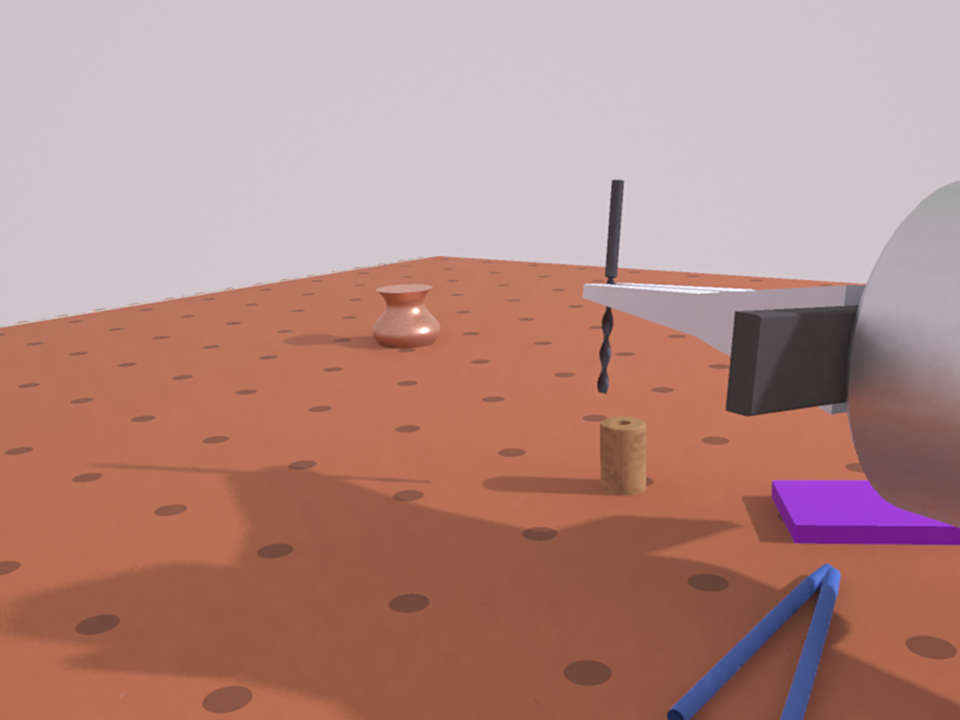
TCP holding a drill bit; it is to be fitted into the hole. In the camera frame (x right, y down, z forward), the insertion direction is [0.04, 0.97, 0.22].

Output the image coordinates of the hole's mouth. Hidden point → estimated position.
x=622, y=422
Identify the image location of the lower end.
x=602, y=392
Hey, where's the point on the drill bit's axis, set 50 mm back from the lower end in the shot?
x=614, y=228
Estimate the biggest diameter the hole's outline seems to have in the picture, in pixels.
16 px
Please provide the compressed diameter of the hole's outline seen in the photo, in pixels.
4 px
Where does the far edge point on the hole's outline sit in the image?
x=622, y=420
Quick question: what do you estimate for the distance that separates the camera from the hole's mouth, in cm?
30.5 cm
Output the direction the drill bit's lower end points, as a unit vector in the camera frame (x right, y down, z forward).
[-0.05, 0.98, 0.18]
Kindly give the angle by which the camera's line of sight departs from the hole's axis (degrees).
73°
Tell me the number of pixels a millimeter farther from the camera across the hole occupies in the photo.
0.9
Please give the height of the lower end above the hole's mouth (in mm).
10 mm
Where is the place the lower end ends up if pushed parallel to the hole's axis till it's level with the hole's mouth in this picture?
x=602, y=423
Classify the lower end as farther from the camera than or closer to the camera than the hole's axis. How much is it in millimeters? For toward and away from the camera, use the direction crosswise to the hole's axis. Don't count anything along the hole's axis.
closer, 1 mm
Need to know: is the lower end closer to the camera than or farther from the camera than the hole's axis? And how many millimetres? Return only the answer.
closer, 1 mm
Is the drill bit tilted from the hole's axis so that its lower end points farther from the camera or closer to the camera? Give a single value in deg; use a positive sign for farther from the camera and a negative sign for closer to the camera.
-3
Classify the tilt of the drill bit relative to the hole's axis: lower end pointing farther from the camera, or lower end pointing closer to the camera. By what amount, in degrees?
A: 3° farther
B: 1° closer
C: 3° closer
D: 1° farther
C
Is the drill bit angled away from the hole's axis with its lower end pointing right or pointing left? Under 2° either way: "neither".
left
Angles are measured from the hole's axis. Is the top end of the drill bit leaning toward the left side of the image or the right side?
Right side
